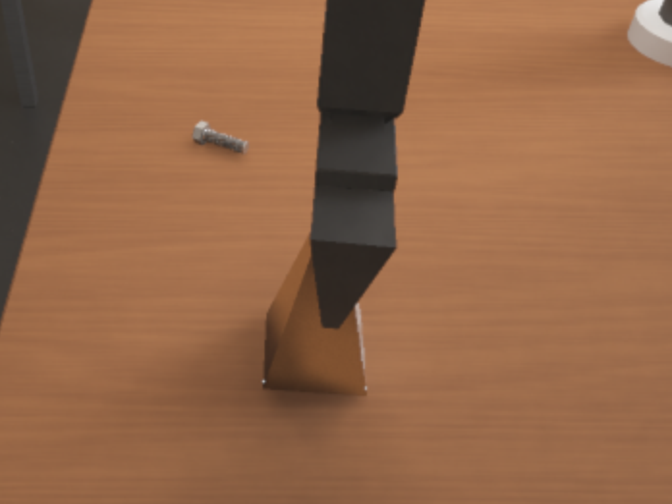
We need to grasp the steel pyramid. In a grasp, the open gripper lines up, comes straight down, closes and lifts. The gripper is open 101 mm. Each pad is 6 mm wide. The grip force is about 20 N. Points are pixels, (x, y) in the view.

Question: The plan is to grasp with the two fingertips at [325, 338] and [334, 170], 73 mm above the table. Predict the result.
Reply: It's held firmly, and lifts cleanly.
